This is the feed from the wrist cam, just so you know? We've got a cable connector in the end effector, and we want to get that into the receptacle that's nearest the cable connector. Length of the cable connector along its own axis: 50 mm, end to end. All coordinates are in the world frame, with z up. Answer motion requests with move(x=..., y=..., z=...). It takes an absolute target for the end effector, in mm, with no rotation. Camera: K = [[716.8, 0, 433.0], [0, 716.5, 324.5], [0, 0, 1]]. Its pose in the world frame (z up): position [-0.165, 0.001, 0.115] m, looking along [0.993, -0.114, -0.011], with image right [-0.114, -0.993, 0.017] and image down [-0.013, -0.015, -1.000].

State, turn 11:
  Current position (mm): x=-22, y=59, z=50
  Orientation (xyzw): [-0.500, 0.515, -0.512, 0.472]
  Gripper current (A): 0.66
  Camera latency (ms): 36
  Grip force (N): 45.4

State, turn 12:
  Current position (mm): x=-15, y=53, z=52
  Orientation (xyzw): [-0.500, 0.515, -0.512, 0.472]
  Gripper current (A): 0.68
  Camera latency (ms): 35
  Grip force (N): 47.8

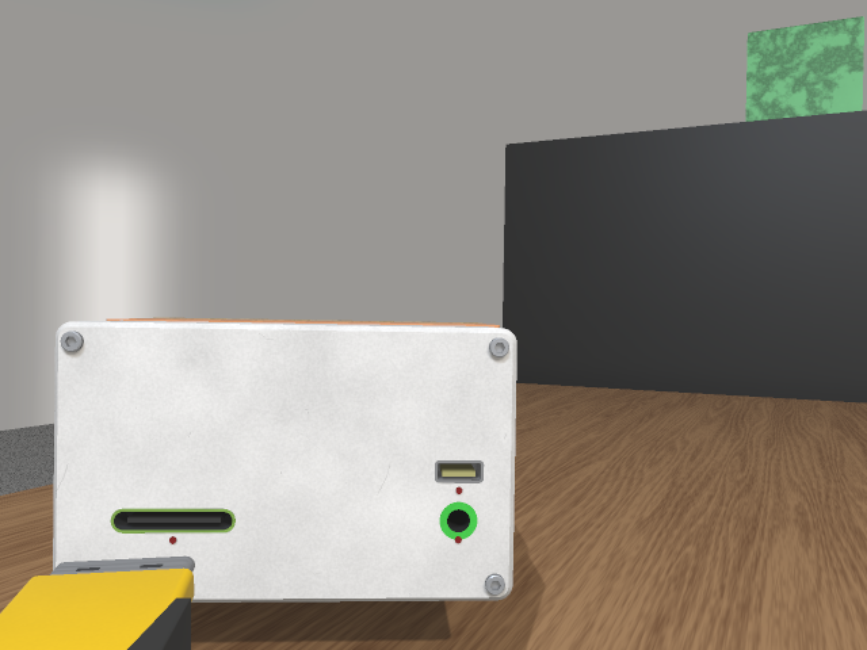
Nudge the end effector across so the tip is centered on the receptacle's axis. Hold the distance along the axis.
move(x=-15, y=50, z=55)
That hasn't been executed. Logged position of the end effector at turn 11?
x=-22, y=59, z=50
